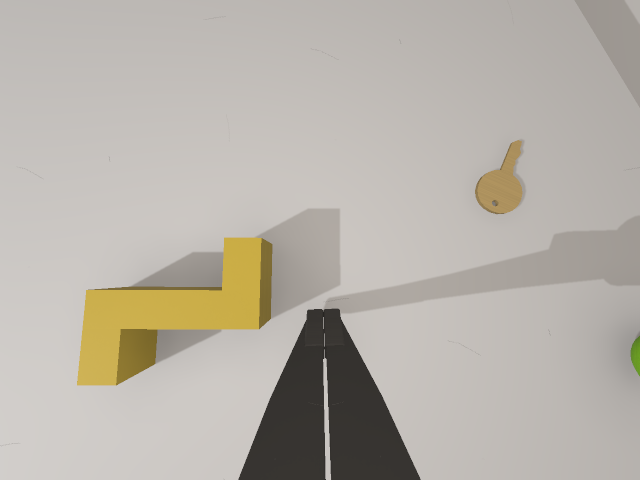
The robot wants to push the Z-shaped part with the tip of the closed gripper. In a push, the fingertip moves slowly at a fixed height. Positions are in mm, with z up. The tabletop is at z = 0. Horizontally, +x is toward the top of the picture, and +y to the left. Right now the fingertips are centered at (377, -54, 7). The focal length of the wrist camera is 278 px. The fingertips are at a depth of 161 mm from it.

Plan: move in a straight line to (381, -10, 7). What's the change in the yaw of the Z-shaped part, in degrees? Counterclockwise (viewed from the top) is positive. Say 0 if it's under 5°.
0
